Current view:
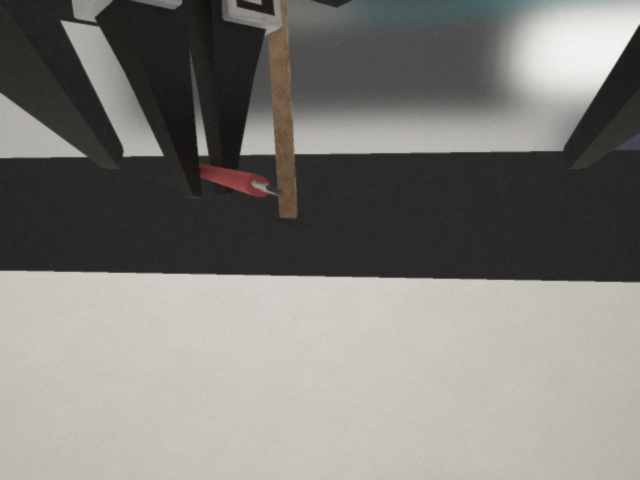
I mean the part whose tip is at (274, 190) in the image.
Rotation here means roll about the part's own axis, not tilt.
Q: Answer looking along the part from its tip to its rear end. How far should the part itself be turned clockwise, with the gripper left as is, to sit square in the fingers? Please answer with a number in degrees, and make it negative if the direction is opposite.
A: -21
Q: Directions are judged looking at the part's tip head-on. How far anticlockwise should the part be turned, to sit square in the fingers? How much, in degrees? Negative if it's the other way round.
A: 21
